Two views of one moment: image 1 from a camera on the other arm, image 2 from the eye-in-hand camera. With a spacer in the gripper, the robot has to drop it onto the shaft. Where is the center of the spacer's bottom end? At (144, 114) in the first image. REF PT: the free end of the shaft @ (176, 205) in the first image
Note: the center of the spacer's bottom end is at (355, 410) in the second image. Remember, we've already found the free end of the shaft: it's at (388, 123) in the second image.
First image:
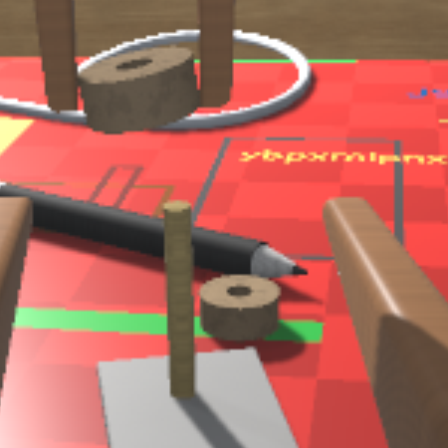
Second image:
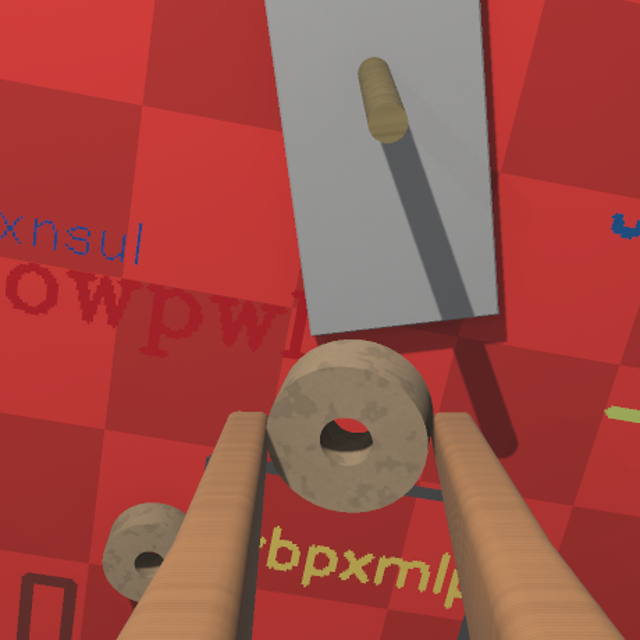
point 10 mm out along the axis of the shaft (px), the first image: (175, 168)
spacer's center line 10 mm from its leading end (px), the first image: (135, 69)
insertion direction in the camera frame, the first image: [0.04, 0.95, 0.32]
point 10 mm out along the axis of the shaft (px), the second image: (391, 135)
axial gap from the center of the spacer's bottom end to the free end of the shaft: 35.2 mm
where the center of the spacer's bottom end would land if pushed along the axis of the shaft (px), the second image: (350, 329)
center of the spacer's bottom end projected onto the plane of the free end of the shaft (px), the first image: (151, 266)
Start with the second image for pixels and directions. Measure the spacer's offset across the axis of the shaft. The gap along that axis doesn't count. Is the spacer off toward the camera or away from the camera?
away from the camera
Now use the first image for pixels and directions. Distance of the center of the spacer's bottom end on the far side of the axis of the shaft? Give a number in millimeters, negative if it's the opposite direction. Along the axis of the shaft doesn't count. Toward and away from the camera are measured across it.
-38.8
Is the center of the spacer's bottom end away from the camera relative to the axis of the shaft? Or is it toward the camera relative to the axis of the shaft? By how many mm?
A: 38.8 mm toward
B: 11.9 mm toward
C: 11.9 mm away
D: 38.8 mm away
A
